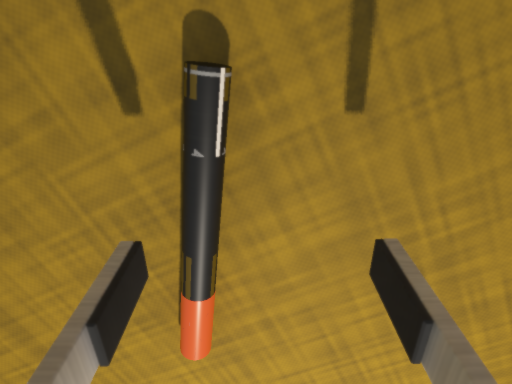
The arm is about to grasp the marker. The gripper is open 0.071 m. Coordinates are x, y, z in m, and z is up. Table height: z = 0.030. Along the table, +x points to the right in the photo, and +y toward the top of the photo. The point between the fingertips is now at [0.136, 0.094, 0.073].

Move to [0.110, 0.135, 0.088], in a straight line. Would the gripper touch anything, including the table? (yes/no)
no

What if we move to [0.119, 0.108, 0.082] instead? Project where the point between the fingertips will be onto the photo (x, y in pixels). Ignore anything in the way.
[195, 236]

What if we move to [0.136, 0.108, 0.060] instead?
[258, 200]

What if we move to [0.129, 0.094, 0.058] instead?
[237, 230]

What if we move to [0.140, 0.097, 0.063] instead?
[268, 232]

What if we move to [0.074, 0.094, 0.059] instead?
[81, 233]

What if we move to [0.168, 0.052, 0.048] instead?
[329, 299]
